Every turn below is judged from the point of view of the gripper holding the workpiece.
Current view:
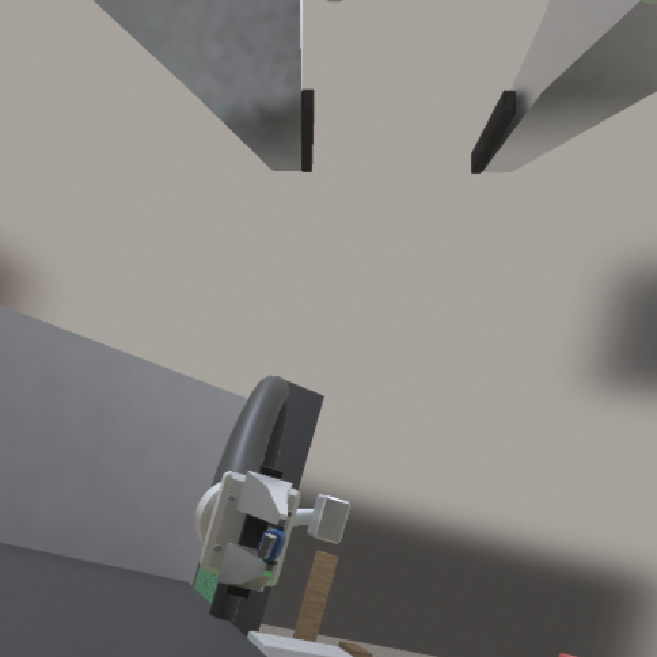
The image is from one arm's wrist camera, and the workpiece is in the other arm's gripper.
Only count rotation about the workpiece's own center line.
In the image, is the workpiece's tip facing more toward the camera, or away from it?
toward
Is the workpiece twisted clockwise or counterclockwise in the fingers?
counterclockwise
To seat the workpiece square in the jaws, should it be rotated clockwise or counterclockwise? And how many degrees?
clockwise, 6.8 degrees
